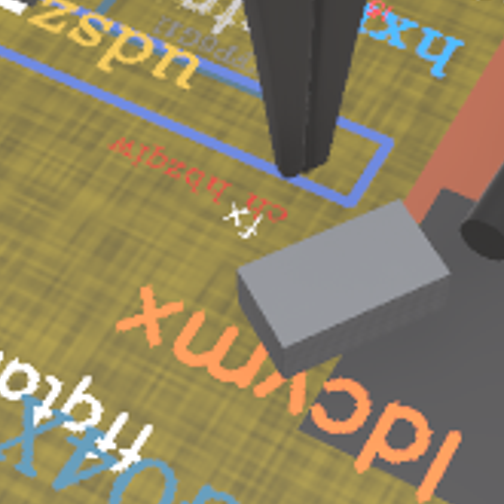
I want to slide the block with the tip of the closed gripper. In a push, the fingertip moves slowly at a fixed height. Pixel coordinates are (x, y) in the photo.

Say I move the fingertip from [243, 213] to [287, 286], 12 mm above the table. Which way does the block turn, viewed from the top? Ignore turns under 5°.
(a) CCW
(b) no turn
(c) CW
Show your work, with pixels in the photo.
In the photo, it goes mostly down.
The center of mass is at [342, 288]. Projected to the push's height, it's at [342, 282].
The push's line passes left of the center of mass.
Pushing down, left of the center of mass, turns it counterclockwise.
Answer: a
